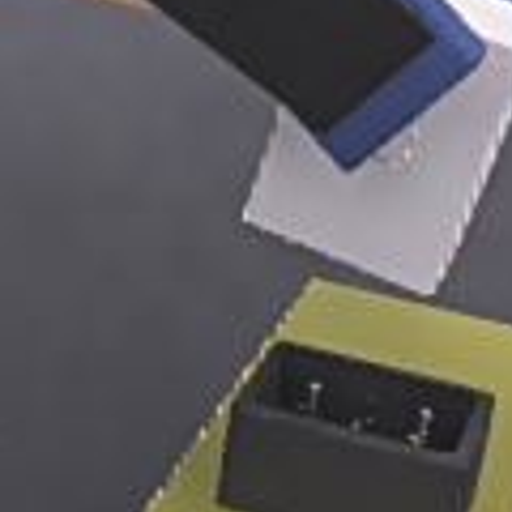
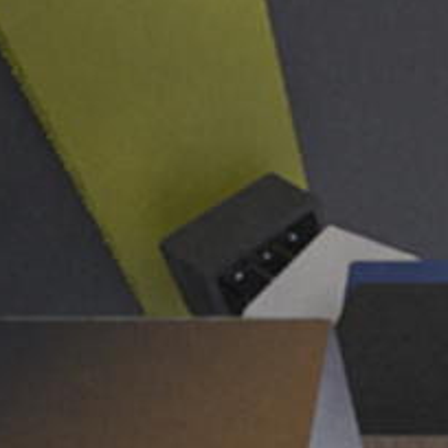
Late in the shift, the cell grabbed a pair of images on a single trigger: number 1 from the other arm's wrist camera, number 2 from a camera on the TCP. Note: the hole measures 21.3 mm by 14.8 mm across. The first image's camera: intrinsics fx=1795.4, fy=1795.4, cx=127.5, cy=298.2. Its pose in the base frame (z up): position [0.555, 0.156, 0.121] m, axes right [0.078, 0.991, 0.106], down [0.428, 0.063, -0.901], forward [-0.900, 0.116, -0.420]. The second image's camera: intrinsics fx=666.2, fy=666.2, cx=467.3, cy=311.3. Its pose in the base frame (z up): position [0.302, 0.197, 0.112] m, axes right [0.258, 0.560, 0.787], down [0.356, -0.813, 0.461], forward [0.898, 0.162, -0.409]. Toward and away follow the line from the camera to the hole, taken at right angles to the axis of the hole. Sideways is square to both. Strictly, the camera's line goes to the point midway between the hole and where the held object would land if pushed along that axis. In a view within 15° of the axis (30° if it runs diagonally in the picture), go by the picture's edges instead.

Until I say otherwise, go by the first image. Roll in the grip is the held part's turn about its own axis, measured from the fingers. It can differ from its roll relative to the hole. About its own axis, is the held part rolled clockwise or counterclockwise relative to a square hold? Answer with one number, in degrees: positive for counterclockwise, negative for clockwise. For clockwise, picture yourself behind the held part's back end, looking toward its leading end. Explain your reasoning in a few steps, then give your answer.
Across its leading end, its midline runs from (258, 198) to (443, 275)
Square in the fingers, that would run from (258, 198) to (443, 275)
So it's rolled about 0°
Answer: 0
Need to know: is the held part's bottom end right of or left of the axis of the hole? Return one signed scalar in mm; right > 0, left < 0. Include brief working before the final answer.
Leading end at (349, 236), hole at (366, 398)
Gap along the axis ≈ 14.0 mm
Pushed straight in, it lands at (329, 355)
Its miss has a component of 43.8 px left
Scale that way ≈ 9.53 px/mm
Offset = 43.8 / 9.53 = 4.6 mm
Answer: -4.6
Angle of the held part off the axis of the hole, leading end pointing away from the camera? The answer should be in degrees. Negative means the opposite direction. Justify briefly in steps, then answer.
Leading end at (349, 236)
10 mm back along its center line: (382, 152)
If it were straight, that would be at (365, 147)
The difference has a component of 0.7 px toward the camera
At about 3.21 px/mm, that's 0.7 / 3.21 = 0.2 mm
Its back end leans asin(0.2 / 10) = 1° that way, so its leading end points away from the camera
Answer: 1
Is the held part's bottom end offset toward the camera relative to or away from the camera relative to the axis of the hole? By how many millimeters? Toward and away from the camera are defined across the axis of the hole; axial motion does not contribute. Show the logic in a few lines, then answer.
The first image: leading end at (349, 236), hole at (366, 398)
The second image: leading end at (298, 299), hole at (276, 272)
Let g be the gap along the axis, d the offset away from the first image's camera, and s the offset to the right in the first image
s ≈ -4.6 mm
In the first image it looks 16.3 mm out along the axis: 0.89 g + 0.45 d + 0.01 s = 16.3
In the second image it looks 4.8 mm out along the axis: 0.77 g - 0.6 d + 0.21 s = 4.8
Solving: g = 14.1 mm, d = 8.5 mm
Answer: away, 8.5 mm
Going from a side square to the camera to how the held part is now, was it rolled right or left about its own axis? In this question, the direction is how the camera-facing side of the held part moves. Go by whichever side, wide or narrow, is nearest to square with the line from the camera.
left
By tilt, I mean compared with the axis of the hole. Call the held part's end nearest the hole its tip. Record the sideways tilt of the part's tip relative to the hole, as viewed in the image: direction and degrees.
Left, 10°
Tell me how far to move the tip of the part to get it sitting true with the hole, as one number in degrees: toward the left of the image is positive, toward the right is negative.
-10°
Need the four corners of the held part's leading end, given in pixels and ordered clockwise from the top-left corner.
(276, 178), (456, 252), (429, 300), (238, 220)
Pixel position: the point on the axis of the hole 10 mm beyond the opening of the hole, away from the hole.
(382, 311)
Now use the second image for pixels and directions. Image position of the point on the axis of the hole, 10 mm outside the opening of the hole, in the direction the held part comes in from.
(316, 298)
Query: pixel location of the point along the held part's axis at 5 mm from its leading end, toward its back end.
(325, 310)
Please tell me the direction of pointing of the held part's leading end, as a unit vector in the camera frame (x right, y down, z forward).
[-0.88, -0.34, 0.32]
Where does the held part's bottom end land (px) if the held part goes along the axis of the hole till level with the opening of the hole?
(238, 259)
